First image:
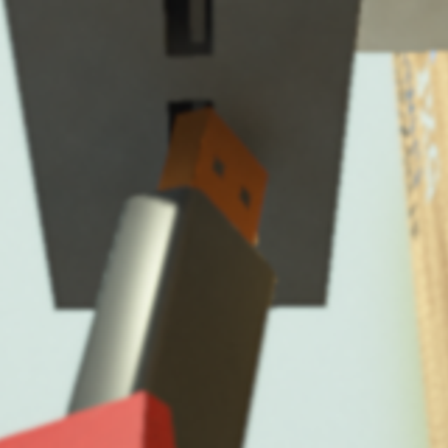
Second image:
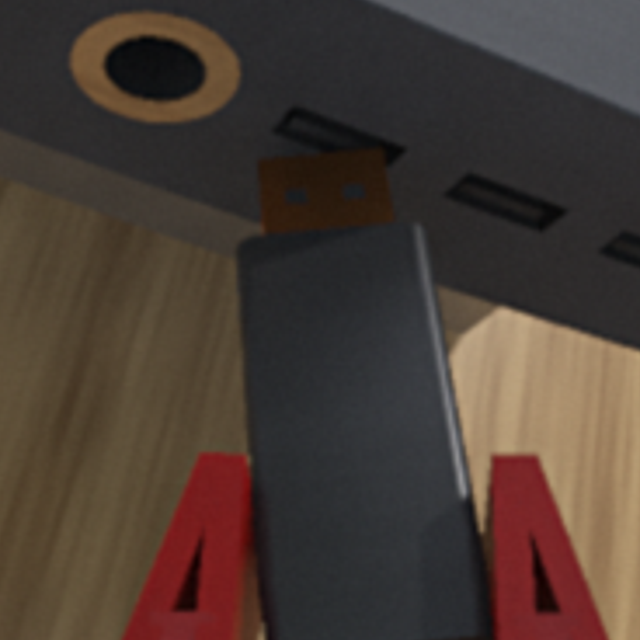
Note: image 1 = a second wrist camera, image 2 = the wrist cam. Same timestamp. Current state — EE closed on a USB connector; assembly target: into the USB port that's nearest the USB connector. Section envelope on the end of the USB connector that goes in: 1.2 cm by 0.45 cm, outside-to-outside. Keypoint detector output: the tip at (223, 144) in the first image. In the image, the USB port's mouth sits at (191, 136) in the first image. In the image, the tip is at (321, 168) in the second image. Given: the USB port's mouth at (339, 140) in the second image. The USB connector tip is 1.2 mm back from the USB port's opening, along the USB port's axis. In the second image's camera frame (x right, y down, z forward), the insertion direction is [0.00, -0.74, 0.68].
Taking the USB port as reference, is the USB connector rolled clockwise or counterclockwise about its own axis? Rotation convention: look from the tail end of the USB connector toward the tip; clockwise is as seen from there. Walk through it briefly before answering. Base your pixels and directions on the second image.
Across its tip, its midline runs from (258, 174) to (383, 163)
Matched to the USB port, that would run from (265, 148) to (374, 188)
So it's rolled about 32° counterclockwise
So: counterclockwise
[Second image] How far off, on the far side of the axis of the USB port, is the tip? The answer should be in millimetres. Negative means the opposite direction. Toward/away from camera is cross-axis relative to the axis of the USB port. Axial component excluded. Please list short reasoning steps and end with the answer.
The second image: tip at (321, 168), USB port at (339, 140)
The first image: tip at (223, 144), USB port at (191, 136)
Let g be the gap along the axis, d the offset away from the second image's camera, and s the offset to the right in the second image
s ≈ -1.6 mm
In the second image it looks 2.8 mm out along the axis: 0.8 g + 0.61 d = 2.8
In the first image it looks 0.8 mm out along the axis: 0.79 g - 0.3 d - 0.53 s = 0.8
Solving: g = 1.1 mm, d = 3.1 mm
So: 3.1
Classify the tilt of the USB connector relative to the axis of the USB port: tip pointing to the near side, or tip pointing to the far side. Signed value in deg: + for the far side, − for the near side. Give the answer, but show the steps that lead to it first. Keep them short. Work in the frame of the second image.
If it were straight, the USB connector would be seen about 54° from end-on
It's seen about 44° from end-on
Its tail end leans 54 - 44 = 10° to the near side, so its tip points to the far side
So: 10
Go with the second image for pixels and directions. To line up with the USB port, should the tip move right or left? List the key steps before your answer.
Tip at (321, 168), USB port at (339, 140)
Gap along the axis ≈ 1.2 mm
Pushed straight in, it lands at (321, 159)
Its miss has a component of 17.2 px left
Scale that way ≈ 10.56 px/mm
Offset = 17.2 / 10.56 = 1.6 mm
So: right
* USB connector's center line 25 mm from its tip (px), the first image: (176, 349)
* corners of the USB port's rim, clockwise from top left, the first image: (166, 100), (213, 99), (214, 170), (169, 171)
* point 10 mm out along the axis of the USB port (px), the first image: (191, 213)
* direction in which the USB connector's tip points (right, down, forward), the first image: [0.20, -0.72, 0.67]
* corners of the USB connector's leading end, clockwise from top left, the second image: (256, 157), (383, 146), (384, 180), (259, 191)
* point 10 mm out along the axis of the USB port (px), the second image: (336, 228)
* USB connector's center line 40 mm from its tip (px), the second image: (363, 521)
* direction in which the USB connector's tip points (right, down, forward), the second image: [-0.12, -0.61, 0.78]
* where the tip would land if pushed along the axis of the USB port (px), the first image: (223, 135)
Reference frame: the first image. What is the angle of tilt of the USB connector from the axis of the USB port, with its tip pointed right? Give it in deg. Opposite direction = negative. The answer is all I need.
12
